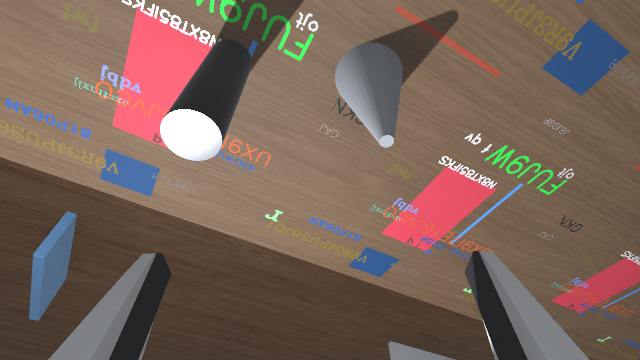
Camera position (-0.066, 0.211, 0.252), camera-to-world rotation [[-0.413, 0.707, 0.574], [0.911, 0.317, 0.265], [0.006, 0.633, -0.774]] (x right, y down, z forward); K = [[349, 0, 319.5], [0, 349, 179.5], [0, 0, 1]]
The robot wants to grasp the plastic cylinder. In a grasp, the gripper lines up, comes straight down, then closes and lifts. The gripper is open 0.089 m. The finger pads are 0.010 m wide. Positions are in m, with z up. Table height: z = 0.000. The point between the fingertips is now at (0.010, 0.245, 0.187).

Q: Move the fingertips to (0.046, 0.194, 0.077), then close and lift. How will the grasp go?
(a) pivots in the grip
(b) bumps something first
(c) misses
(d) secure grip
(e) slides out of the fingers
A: d

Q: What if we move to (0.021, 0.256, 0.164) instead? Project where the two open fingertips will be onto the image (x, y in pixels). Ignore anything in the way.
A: (211, 235) and (449, 234)

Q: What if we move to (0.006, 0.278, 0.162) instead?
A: (281, 224) and (523, 223)
